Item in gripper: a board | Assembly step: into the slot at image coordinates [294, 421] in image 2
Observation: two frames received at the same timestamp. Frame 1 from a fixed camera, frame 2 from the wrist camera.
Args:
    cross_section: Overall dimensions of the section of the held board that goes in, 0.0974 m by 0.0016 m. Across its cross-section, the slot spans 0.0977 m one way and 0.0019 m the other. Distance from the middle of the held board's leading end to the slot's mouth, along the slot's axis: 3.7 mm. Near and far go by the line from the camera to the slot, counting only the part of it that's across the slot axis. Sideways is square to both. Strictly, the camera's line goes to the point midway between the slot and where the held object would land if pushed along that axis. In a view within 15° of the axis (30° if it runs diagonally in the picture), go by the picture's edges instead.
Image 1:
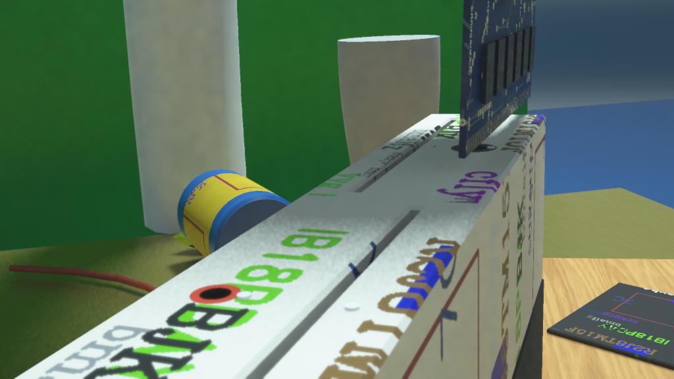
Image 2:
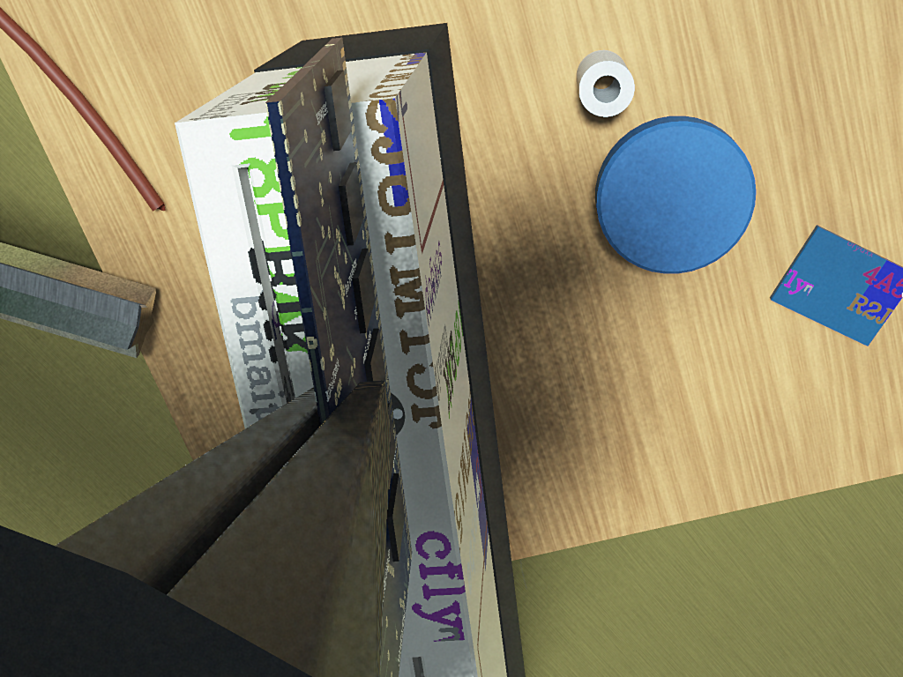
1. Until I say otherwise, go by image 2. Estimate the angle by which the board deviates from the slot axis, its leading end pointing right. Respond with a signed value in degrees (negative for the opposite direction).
-2
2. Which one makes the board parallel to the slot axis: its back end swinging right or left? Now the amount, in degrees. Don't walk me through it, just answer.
2 deg left
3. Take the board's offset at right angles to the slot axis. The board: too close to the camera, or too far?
Too close
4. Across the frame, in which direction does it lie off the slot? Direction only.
right
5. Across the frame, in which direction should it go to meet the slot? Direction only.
left
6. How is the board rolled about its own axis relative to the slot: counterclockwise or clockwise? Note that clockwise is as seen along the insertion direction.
Clockwise
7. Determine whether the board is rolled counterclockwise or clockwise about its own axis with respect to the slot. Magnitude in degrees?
2 deg clockwise
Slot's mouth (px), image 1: (415, 146)
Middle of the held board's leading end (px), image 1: (501, 121)
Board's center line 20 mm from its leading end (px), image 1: (505, 48)
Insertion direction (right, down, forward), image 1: [0.05, 0.97, 0.24]
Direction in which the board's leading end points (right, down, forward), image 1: [0.01, 0.96, 0.26]
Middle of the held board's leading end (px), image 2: (376, 323)
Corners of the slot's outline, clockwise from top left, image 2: (238, 181), (249, 180), (339, 619), (330, 619)
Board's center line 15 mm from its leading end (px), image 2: (367, 358)
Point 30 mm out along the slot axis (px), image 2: (254, 507)
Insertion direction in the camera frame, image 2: [0.08, -0.40, 0.91]
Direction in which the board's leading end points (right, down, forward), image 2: [0.03, -0.41, 0.91]
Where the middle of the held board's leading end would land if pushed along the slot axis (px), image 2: (379, 315)
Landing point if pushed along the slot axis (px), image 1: (501, 134)
